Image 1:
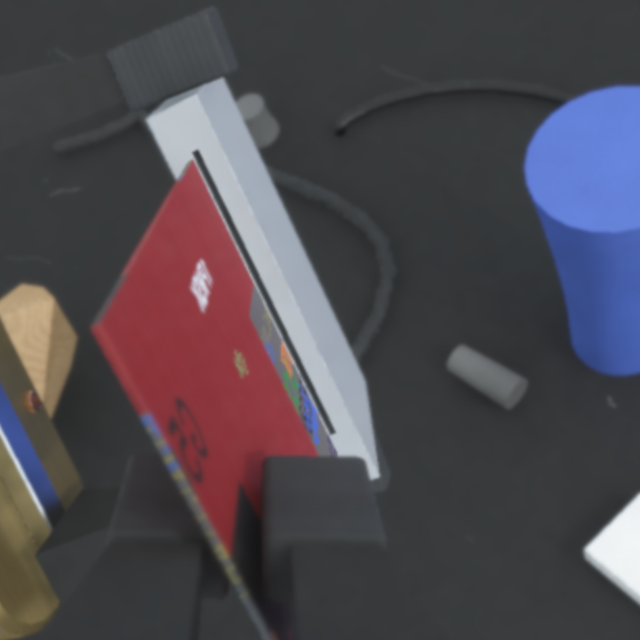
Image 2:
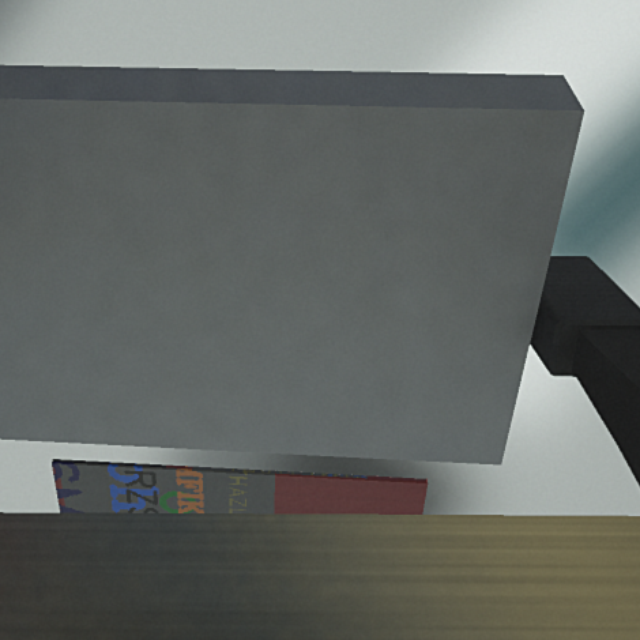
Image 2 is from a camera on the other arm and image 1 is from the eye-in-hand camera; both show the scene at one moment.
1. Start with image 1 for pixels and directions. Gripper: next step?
It's lined up and straight, so push it straight in.

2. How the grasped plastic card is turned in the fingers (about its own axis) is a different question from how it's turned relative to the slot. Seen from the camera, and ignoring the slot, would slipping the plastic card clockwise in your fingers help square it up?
Yes

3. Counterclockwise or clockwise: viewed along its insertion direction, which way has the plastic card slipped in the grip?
It has slipped counterclockwise in the grip.
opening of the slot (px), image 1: (267, 299)
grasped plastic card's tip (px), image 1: (266, 314)
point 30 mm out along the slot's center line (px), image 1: (261, 356)
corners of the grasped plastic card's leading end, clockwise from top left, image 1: (192, 169), (197, 167), (333, 445), (328, 447)
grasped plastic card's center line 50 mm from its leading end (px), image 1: (255, 434)
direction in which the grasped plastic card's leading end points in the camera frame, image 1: [0.06, -0.40, 0.92]
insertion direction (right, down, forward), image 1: [0.06, -0.40, 0.92]
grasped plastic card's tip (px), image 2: (236, 470)
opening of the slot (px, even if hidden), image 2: (236, 426)
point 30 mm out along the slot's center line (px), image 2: (237, 564)
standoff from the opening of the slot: 9 mm
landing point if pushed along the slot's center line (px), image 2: (236, 426)
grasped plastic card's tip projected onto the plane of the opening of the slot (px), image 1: (267, 299)
